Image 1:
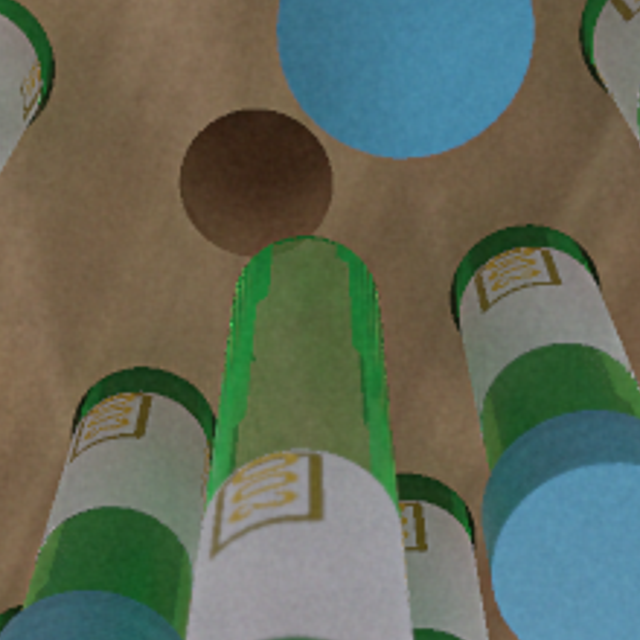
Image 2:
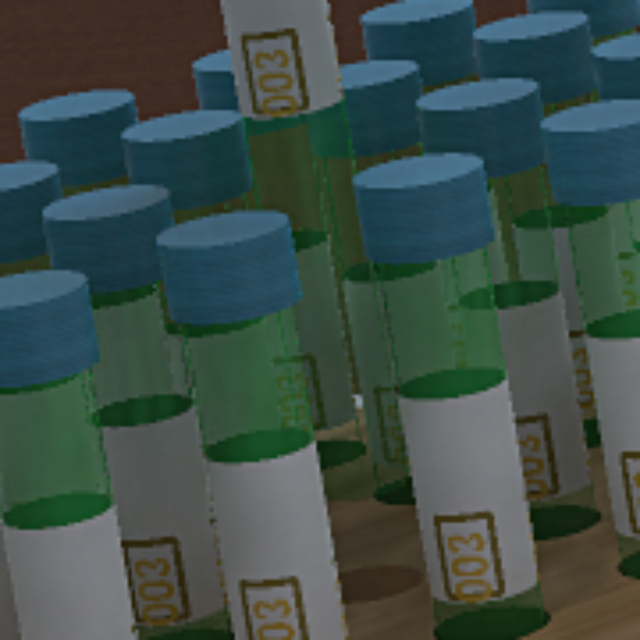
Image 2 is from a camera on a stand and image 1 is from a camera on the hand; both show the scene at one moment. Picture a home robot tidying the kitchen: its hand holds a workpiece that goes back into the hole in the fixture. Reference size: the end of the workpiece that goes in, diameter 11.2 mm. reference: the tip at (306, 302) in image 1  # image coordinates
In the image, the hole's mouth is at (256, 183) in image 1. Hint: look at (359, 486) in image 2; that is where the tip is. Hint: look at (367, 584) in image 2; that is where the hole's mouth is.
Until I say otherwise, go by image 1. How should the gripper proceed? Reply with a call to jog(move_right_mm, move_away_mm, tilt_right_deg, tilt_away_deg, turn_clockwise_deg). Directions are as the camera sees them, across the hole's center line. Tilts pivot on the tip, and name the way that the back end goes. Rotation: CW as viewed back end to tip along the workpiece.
jog(-4.5, -6.7, 0, 1, 0)
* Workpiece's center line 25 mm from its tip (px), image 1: (303, 423)
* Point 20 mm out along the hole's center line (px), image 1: (247, 261)
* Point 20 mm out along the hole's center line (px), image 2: (337, 404)
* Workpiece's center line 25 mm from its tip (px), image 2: (320, 265)
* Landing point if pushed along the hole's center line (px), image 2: (371, 561)
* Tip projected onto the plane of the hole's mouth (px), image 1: (307, 267)

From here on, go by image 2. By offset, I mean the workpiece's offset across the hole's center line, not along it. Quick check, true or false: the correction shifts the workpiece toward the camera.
True
